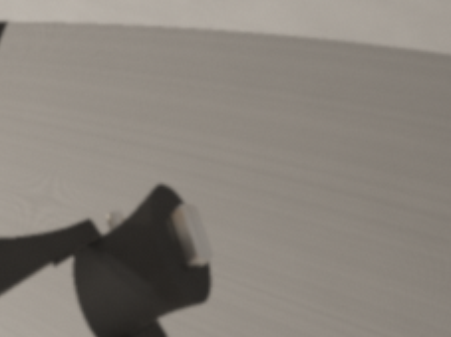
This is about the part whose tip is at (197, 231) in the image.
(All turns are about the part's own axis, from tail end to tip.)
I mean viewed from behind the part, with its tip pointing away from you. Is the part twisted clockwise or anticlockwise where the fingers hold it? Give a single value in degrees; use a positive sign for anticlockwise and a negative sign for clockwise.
22.1

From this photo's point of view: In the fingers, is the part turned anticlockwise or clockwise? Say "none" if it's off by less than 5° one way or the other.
Clockwise

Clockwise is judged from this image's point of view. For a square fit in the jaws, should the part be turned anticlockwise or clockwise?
Anticlockwise
